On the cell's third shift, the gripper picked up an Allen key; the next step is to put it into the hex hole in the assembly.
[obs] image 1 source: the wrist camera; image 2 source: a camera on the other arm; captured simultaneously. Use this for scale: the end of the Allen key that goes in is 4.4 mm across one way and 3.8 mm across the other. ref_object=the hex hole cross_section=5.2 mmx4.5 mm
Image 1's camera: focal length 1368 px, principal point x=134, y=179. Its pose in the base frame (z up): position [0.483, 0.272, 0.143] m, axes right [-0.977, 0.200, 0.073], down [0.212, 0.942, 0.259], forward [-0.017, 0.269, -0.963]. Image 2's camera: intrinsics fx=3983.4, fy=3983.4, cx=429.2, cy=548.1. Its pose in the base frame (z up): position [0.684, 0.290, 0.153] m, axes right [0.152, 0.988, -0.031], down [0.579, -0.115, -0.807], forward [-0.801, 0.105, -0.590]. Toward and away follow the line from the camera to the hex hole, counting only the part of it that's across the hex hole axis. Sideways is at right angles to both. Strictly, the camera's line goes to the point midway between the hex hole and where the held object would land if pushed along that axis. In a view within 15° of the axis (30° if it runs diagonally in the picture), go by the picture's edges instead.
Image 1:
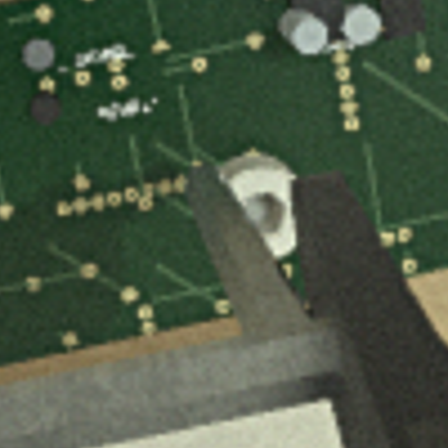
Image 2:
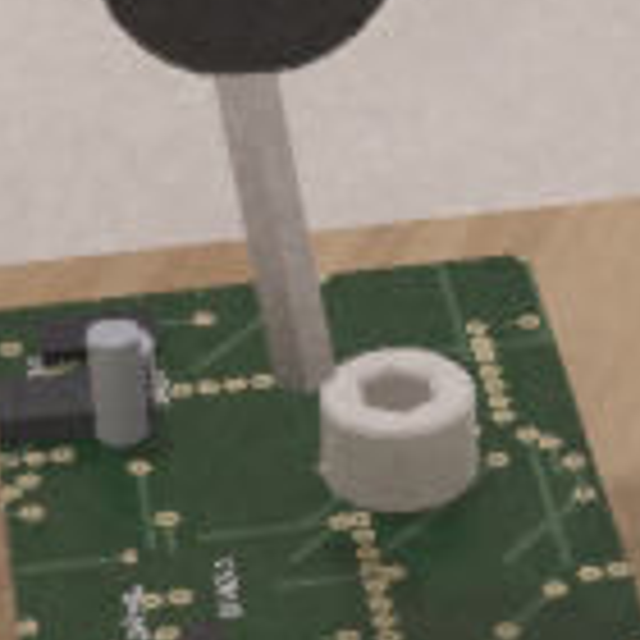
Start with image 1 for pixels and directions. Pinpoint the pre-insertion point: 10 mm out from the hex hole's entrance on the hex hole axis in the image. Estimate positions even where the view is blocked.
x=278, y=245
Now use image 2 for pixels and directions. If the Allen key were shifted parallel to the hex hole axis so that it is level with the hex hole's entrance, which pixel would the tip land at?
x=309, y=447
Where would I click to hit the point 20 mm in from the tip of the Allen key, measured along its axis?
x=251, y=109
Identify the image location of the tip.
x=305, y=375
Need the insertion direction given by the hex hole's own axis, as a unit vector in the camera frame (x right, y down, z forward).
[0.03, 0.81, 0.59]
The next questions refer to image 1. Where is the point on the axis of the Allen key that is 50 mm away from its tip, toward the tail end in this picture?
x=268, y=305
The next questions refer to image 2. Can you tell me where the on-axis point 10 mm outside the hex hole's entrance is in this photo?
x=391, y=258
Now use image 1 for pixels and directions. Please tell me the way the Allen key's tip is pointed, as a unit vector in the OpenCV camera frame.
[-0.03, -0.15, 0.99]
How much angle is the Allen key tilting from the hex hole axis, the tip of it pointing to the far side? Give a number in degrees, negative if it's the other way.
7
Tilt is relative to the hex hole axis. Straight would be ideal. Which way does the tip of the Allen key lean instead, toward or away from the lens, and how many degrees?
Away from the lens, 7°
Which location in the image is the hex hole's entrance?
x=262, y=216
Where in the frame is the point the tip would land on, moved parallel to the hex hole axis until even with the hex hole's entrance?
x=197, y=169
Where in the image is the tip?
x=204, y=183
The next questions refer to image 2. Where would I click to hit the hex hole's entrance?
x=396, y=388
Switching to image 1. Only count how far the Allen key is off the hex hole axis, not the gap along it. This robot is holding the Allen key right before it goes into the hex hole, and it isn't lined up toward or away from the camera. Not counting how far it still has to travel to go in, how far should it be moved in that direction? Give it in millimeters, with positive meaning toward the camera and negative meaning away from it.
-7.8 mm
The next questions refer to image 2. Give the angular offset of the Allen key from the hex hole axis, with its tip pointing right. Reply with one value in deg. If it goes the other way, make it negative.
7
